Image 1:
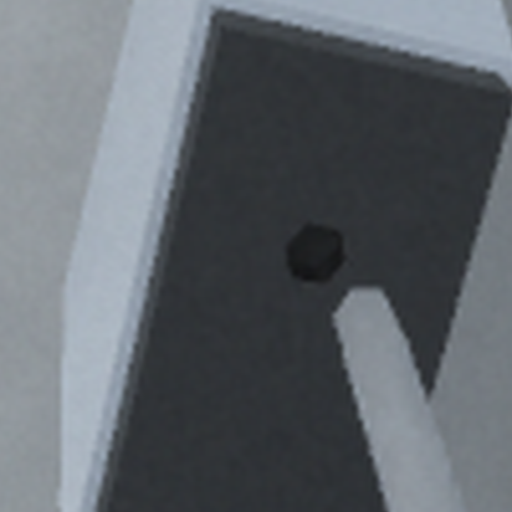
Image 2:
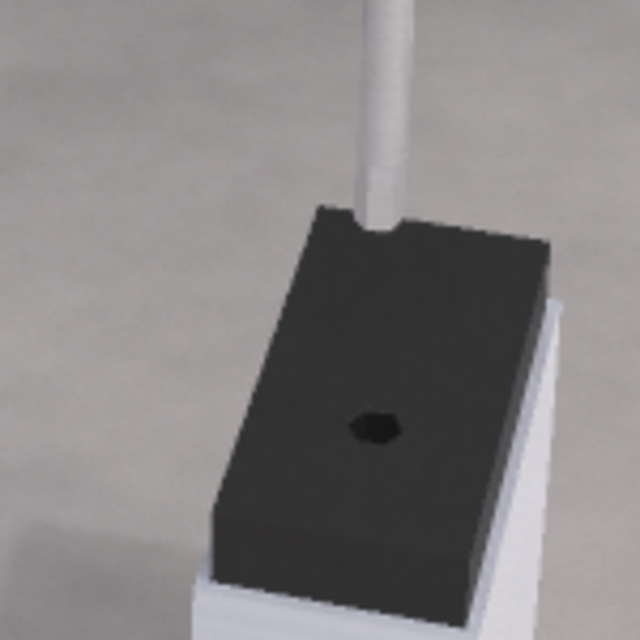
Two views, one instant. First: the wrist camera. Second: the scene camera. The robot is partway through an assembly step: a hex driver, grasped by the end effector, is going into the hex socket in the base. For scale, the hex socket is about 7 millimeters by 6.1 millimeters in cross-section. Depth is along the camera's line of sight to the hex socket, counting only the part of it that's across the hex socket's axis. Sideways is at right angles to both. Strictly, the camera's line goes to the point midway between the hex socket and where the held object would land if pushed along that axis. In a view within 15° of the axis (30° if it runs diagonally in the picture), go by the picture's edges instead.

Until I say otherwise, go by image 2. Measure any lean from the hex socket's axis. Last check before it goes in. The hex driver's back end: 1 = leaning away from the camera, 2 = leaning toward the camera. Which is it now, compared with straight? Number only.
1

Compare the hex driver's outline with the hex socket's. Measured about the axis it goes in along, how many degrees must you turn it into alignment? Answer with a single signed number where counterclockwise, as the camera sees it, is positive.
-12 degrees

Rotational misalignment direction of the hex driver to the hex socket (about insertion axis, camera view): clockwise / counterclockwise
counterclockwise

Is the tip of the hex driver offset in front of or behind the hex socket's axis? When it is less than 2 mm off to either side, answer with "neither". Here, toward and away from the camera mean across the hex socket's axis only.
In front

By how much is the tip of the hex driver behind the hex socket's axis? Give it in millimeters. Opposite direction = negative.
-3.6

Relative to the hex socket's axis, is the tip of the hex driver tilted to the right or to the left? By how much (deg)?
1° left

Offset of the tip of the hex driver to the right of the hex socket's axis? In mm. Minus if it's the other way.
-0.6

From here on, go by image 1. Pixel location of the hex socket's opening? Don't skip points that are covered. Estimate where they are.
(316, 255)

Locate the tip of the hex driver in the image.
(364, 315)

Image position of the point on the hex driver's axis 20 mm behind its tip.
(386, 385)

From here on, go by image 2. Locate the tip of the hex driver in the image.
(378, 220)

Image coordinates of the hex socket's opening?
(375, 426)

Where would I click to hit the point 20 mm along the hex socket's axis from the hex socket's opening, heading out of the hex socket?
(379, 304)

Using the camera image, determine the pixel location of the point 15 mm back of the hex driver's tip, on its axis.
(383, 118)

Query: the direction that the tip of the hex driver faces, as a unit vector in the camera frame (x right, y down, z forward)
[0.01, 0.89, 0.45]

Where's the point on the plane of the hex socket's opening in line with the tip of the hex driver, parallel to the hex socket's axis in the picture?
(370, 444)

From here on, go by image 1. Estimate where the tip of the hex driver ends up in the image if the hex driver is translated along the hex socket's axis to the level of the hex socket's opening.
(324, 223)
